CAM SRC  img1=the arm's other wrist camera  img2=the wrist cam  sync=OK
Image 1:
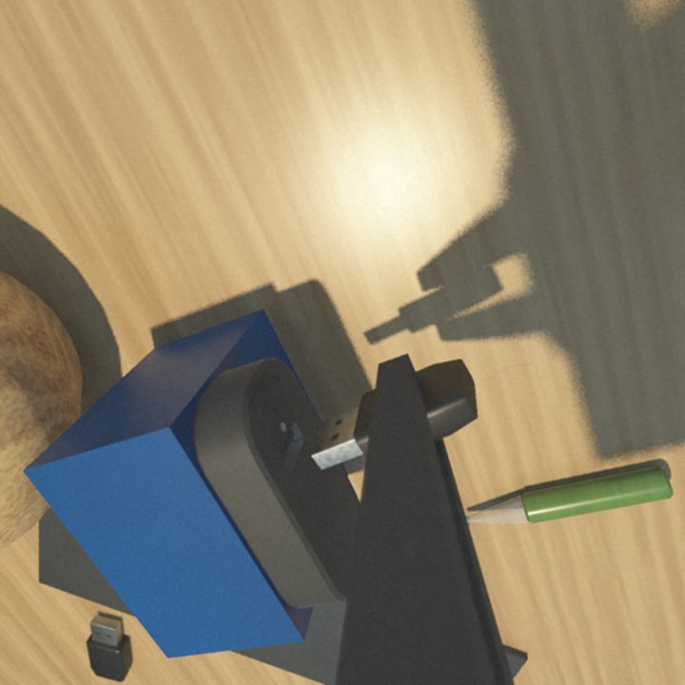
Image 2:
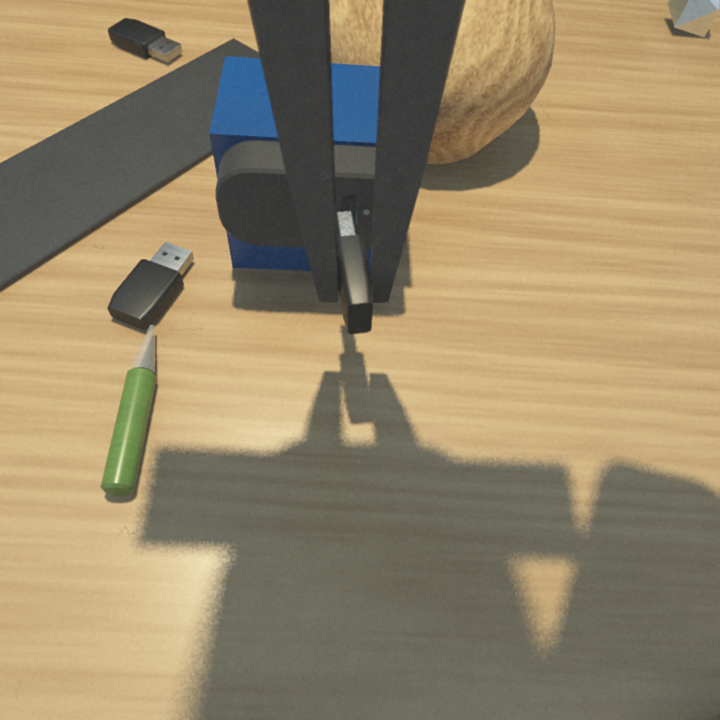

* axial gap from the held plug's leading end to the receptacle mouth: 0.007 m
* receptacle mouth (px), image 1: (292, 446)
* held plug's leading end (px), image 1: (321, 445)
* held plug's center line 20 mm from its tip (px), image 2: (352, 274)
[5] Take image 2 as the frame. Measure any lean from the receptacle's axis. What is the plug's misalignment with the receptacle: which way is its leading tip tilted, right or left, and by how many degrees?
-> Left, 7 degrees
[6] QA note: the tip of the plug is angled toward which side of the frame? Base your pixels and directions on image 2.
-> Left
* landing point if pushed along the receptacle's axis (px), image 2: (344, 210)
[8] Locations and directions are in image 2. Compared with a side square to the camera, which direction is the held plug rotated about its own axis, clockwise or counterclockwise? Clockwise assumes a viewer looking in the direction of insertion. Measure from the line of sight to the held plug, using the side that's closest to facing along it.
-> clockwise
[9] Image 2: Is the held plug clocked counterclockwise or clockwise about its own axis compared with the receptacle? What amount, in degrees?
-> 3° counterclockwise
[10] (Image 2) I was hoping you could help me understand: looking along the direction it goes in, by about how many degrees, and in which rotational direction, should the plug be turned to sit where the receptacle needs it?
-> 3° clockwise
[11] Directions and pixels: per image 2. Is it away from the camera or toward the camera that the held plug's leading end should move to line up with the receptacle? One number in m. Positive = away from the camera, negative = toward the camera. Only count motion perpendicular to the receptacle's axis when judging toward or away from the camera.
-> 0.000
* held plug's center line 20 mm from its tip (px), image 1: (399, 414)
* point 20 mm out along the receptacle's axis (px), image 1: (372, 425)
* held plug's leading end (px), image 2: (344, 225)
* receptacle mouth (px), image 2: (349, 210)
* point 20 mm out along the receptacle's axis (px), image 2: (349, 258)
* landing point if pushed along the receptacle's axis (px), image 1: (295, 451)
